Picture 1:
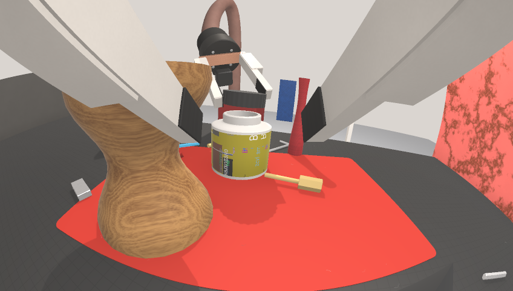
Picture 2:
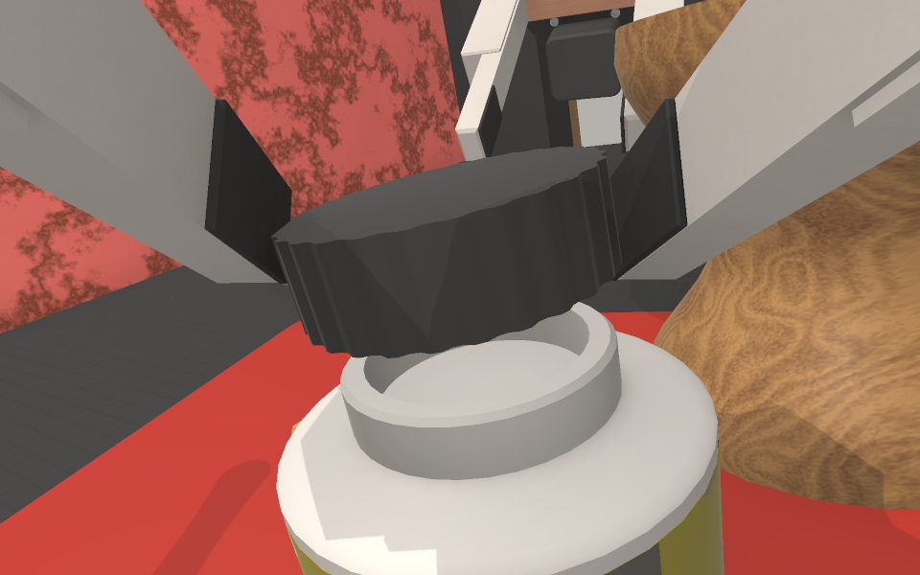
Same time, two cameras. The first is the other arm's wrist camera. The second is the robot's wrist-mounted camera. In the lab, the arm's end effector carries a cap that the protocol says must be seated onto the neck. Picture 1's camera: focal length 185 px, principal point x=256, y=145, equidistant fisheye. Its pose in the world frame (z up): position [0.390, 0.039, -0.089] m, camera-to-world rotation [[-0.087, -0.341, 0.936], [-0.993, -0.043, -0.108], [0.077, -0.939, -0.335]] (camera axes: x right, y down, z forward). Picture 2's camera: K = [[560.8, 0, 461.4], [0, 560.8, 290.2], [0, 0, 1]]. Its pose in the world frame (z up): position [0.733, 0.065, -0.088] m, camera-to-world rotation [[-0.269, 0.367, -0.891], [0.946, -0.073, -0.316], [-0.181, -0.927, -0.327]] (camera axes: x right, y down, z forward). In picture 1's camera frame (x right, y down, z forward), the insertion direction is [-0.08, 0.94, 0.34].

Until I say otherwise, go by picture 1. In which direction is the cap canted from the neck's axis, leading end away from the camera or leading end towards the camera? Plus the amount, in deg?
1 deg towards
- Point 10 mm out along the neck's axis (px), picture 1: x=242, y=106
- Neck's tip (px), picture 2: x=474, y=342
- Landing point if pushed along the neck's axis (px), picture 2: x=471, y=340
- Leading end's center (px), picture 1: x=243, y=104
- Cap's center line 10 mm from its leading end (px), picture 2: x=447, y=229
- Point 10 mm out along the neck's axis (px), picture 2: x=465, y=294
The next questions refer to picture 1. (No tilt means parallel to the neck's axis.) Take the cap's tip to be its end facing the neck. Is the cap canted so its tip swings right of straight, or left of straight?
Left
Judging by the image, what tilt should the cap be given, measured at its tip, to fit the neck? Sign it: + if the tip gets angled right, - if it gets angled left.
3°
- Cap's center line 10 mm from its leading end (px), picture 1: x=244, y=97
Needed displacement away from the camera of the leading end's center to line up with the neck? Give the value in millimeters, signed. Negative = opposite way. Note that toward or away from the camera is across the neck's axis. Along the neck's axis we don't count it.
1.0
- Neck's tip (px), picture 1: x=242, y=113
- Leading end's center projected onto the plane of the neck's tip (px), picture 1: x=242, y=113
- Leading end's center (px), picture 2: x=460, y=281
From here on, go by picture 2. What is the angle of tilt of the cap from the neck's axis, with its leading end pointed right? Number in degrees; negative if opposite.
3
